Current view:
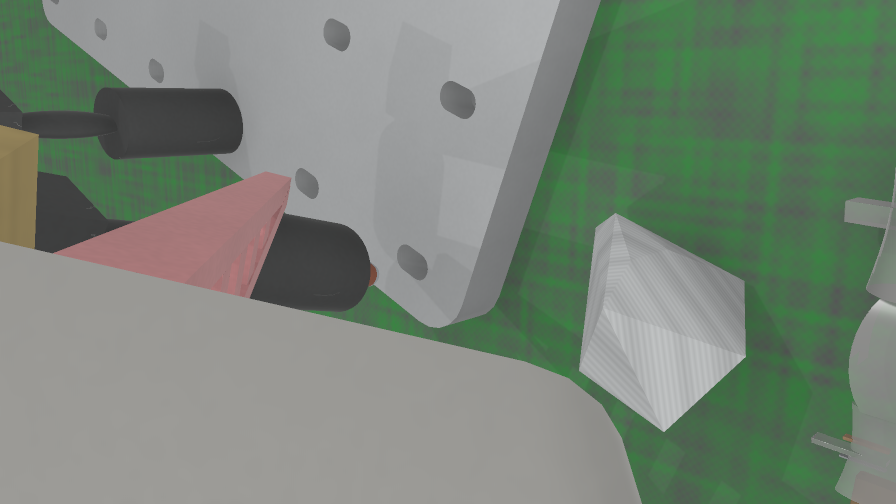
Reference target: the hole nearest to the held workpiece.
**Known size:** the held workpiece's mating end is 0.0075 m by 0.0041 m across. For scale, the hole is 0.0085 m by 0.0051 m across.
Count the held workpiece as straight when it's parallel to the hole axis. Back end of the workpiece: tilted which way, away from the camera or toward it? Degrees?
Toward the camera, 10°
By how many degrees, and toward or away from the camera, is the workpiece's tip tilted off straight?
10 degrees, away from the camera.
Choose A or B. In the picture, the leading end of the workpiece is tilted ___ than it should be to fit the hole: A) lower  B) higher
A
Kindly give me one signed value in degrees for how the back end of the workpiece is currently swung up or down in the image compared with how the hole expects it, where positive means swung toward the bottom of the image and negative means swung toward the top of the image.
-12°
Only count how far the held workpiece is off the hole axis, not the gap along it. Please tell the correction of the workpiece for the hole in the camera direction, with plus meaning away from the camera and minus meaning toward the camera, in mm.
-2.7 mm
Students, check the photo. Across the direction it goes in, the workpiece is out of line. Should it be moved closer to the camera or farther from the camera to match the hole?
Closer
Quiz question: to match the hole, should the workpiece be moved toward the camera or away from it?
Toward it
